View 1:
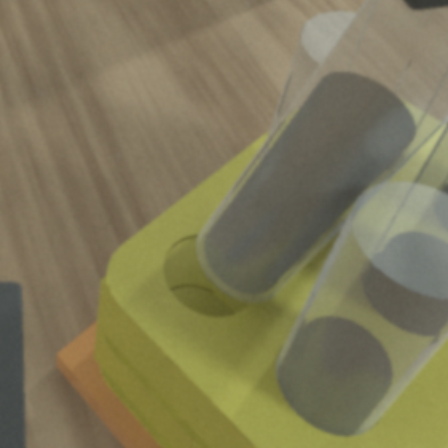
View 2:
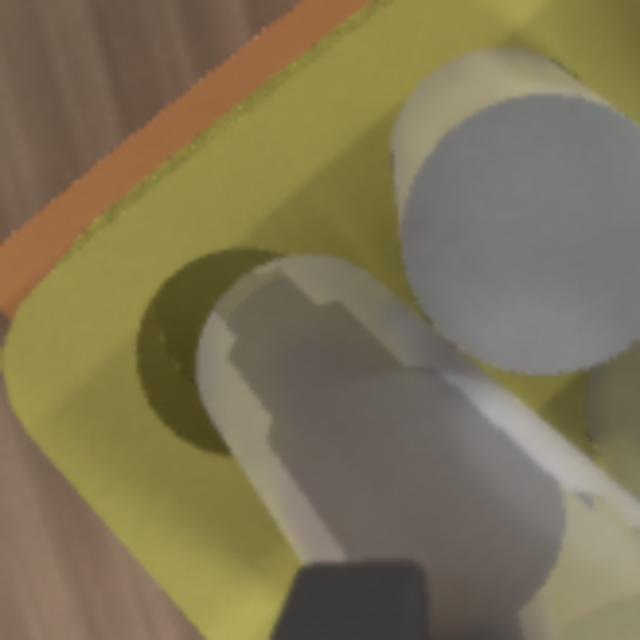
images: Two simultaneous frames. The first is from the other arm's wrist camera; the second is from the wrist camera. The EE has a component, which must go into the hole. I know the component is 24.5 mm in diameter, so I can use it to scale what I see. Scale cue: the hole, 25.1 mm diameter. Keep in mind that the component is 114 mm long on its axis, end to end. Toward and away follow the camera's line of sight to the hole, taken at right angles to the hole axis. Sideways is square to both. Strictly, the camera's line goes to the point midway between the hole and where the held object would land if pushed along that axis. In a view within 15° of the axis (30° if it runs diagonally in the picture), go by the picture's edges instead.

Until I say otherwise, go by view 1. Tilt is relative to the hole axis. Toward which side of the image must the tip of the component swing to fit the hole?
Right

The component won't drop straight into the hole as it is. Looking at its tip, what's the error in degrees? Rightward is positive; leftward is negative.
-13°

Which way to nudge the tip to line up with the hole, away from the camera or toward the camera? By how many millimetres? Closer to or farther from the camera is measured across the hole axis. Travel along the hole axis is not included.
toward, 3.6 mm

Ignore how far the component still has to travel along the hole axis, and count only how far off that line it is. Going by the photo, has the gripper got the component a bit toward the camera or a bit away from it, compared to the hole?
A bit away from the camera, 3.6 mm.

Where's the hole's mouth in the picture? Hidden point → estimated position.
(209, 273)

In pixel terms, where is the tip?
(238, 260)

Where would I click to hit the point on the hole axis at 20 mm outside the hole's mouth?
(221, 232)

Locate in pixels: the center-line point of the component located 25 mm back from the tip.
(280, 210)

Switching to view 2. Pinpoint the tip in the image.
(302, 358)

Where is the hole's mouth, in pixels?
(243, 354)

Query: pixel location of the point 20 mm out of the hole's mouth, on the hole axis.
(233, 391)

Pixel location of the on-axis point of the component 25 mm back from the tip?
(350, 414)

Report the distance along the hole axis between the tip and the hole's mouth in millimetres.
5.5 mm

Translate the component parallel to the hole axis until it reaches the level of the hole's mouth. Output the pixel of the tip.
(303, 349)

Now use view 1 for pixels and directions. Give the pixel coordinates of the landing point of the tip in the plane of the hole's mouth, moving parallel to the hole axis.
(234, 271)
